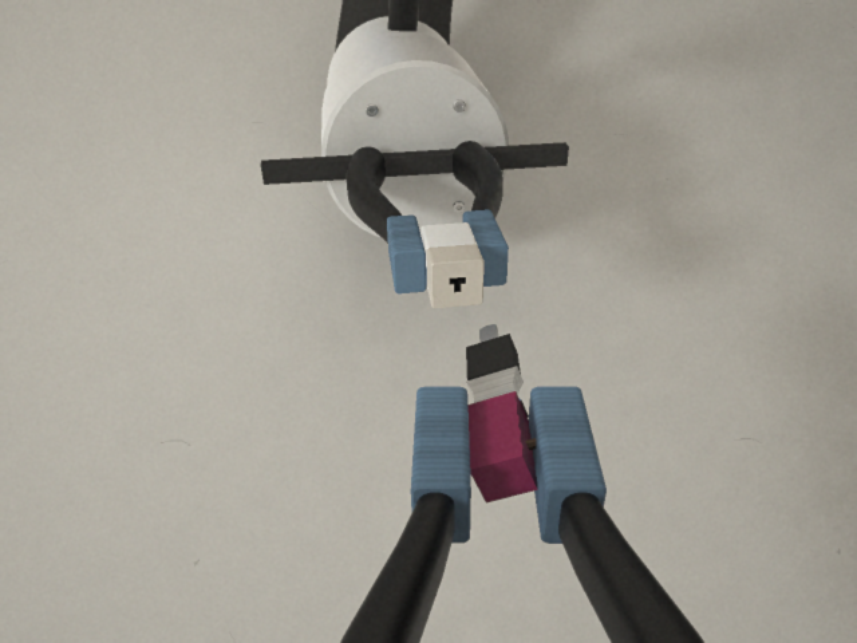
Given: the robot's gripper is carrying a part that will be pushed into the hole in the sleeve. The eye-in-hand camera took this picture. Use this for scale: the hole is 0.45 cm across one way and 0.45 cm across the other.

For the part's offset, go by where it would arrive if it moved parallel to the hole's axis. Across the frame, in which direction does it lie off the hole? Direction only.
right
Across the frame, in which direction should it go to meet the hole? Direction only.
left
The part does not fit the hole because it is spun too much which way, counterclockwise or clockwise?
counterclockwise
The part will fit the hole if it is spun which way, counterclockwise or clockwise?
clockwise
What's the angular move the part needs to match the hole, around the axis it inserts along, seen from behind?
21.0 degrees clockwise
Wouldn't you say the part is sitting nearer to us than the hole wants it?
Yes
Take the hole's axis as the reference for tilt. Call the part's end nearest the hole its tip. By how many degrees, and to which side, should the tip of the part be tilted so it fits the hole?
8.3° to the left
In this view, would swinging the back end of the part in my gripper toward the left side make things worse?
Yes
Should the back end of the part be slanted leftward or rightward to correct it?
It should be slanted rightward.
